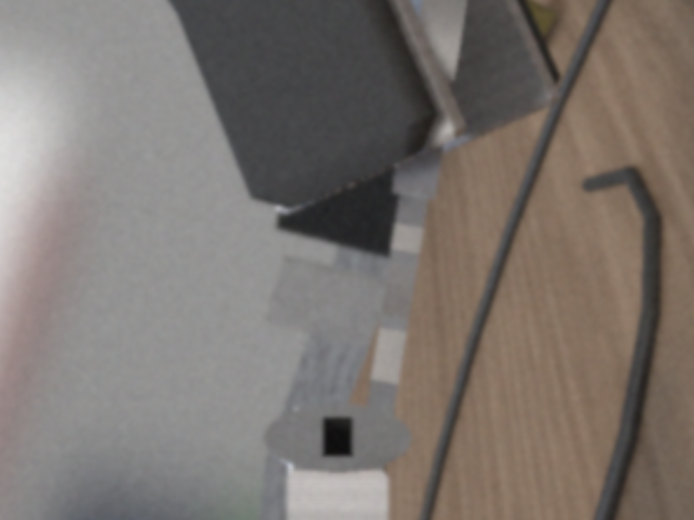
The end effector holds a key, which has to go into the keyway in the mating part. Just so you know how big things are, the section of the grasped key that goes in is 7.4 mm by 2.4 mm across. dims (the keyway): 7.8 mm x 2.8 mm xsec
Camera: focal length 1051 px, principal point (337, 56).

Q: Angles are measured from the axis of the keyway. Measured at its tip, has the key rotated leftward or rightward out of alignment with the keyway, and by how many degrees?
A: Leftward, 8°
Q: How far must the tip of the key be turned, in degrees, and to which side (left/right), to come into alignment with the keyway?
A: 8 degrees, right
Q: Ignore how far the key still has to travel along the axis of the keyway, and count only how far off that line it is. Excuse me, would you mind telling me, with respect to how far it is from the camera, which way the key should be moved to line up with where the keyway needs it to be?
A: Farther from the camera
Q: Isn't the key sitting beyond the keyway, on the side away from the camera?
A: No
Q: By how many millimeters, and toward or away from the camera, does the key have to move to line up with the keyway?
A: 1.3 mm away from the camera.
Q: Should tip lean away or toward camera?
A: toward
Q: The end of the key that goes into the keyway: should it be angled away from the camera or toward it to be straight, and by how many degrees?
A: Toward the camera, 5°
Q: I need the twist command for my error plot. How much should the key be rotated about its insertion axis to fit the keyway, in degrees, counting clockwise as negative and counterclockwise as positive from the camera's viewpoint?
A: 7°
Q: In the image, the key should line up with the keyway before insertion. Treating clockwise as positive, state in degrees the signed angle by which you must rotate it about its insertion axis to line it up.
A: -7°
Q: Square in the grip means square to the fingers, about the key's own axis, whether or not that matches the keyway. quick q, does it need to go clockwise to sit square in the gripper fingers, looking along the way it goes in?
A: yes
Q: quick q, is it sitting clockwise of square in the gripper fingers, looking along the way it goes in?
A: no
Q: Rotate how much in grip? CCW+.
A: -24°
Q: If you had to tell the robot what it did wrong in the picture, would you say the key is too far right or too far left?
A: I'd say it's too far right.
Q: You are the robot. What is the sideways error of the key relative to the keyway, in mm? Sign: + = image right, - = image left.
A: +3.8 mm
